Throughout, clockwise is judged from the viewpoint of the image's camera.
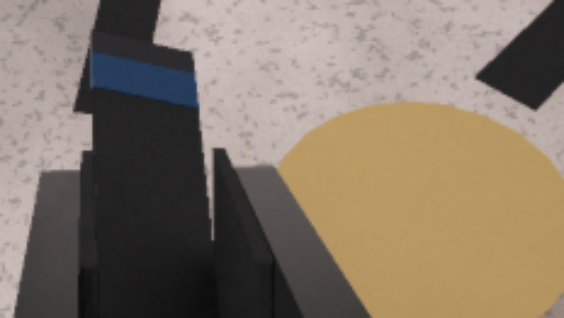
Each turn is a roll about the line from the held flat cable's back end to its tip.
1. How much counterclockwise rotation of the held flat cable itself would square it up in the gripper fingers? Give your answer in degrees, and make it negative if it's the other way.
18
